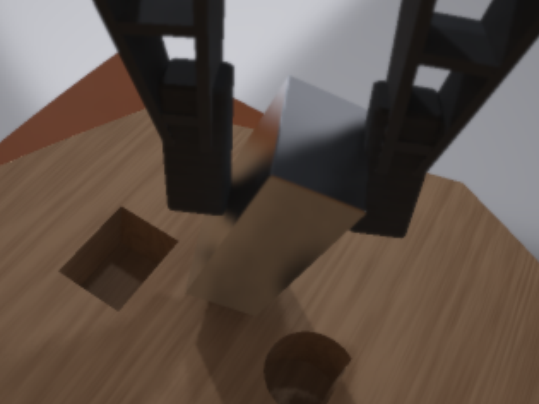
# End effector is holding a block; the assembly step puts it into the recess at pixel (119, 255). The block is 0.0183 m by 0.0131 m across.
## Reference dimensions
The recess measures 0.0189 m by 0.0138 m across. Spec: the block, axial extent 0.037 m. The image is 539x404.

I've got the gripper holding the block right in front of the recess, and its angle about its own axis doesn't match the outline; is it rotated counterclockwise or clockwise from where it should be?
It's rotated 23° counterclockwise from where it should be.
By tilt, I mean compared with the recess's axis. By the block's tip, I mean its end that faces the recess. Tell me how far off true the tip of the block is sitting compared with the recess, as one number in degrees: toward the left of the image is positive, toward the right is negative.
11°
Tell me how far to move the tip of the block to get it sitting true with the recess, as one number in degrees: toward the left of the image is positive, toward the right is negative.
-11°
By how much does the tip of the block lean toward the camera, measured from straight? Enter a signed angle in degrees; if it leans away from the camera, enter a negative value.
-7°
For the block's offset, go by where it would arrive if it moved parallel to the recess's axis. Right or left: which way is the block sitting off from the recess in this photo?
right
